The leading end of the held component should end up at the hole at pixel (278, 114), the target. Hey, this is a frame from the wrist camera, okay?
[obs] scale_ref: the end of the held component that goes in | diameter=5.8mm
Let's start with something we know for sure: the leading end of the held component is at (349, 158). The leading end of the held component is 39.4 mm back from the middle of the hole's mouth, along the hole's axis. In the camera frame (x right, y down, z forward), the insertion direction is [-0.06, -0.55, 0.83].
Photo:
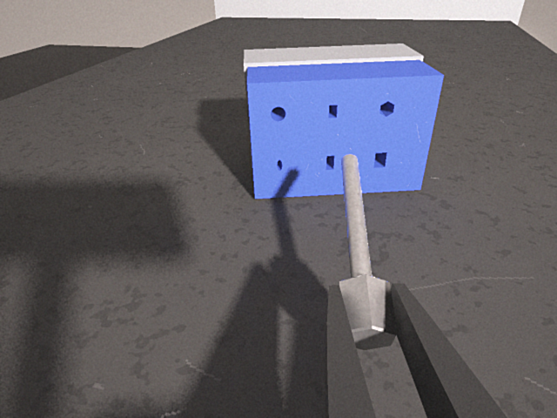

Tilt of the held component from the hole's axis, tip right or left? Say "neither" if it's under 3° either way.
Right
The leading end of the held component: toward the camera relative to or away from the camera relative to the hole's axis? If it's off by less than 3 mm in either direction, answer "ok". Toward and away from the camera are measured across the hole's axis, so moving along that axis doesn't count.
Away
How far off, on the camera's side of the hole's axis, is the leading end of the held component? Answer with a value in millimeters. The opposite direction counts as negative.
-10.4
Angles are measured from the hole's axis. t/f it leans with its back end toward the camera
false
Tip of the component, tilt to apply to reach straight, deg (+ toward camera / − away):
-14.2°
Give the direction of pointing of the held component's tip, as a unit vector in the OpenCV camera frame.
[0.04, -0.77, 0.64]
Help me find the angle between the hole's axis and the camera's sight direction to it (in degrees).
20.0
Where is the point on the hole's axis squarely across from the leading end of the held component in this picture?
(285, 153)
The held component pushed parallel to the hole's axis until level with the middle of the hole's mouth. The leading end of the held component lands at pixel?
(329, 119)
